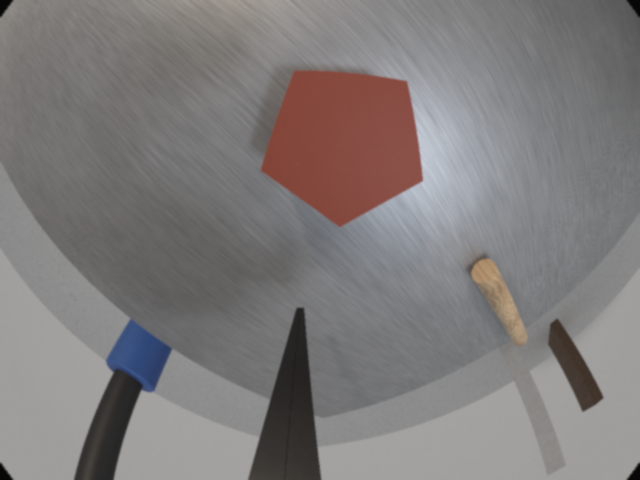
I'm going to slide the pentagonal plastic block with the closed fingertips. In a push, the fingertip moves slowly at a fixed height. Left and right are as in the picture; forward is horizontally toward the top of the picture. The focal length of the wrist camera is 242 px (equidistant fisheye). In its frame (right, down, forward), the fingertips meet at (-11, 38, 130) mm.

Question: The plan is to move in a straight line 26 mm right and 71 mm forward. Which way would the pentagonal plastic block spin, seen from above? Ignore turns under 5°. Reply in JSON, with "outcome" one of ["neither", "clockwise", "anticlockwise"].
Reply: {"outcome": "anticlockwise"}

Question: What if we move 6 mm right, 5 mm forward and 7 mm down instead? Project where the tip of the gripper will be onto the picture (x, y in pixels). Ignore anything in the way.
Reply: (311, 295)

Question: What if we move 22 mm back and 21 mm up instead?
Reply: (300, 362)

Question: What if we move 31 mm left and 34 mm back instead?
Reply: (257, 341)

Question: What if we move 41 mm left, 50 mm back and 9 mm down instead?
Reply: (250, 342)

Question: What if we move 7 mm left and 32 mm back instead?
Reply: (292, 341)
